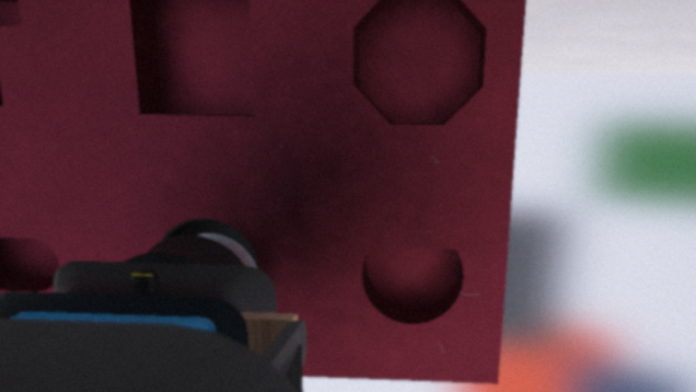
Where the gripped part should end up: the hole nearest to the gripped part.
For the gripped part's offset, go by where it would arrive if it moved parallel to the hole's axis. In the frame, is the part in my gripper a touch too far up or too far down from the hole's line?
down
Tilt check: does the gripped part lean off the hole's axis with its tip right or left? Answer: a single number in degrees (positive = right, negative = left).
0
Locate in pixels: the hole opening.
(207, 270)
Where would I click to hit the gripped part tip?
(214, 278)
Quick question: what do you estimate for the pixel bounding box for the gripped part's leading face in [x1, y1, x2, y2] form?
[170, 235, 258, 320]
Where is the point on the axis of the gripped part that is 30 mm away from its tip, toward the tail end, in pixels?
(171, 315)
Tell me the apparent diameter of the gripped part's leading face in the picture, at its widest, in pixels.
91 px
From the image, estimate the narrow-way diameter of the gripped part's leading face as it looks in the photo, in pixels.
82 px
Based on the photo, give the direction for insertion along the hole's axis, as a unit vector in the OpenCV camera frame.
[0.05, -0.27, 0.96]
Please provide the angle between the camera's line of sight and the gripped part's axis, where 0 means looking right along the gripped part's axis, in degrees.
25 degrees
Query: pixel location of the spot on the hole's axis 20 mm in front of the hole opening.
(180, 291)
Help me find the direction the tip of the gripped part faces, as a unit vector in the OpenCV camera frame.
[0.05, -0.27, 0.96]
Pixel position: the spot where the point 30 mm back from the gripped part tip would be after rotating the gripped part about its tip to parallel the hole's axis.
(171, 315)
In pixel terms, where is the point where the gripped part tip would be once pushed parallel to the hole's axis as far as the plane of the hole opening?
(220, 273)
